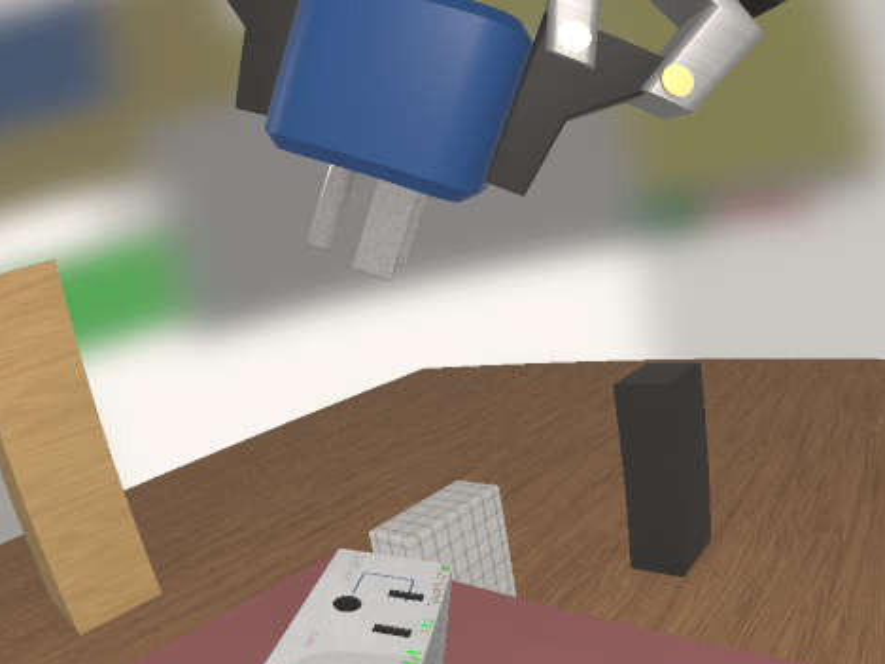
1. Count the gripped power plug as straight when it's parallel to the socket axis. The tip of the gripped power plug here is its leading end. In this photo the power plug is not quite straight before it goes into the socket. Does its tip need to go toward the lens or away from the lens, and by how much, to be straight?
Toward the lens, 11°

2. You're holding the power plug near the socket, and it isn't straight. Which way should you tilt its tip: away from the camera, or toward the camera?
toward

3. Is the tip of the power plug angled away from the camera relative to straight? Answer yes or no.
yes

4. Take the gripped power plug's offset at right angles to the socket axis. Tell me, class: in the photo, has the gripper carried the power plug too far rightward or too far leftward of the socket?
It has carried it too far leftward.

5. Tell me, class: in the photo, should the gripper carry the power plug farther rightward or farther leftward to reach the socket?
It should carry it farther rightward.

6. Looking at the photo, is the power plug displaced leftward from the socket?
Yes

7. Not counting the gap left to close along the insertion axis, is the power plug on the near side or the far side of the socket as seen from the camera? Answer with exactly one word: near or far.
far

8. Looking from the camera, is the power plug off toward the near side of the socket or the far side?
Far side

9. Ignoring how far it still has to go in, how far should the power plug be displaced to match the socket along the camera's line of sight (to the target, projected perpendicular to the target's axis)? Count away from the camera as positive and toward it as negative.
-1.6 mm

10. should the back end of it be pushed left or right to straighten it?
left

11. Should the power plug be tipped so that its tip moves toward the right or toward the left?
Its tip should move toward the right.
